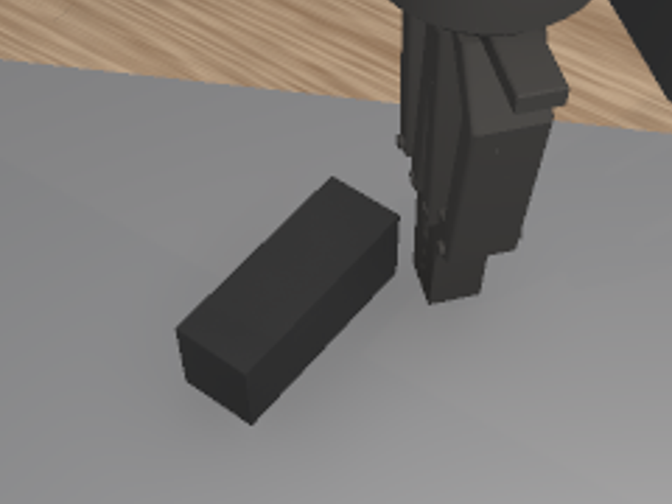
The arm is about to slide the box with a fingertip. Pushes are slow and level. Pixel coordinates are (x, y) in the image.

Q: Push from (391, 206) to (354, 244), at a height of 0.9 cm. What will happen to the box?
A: It slides along with almost no turn.
